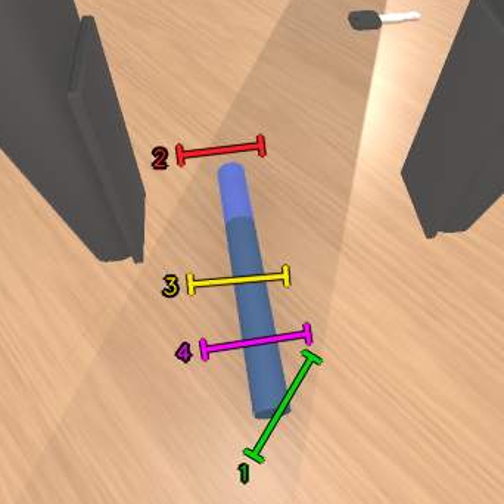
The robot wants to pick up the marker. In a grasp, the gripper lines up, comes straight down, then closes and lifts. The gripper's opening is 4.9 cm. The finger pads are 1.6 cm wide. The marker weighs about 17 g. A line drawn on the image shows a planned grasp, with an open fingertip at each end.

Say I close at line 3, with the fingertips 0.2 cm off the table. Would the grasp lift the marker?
Yes
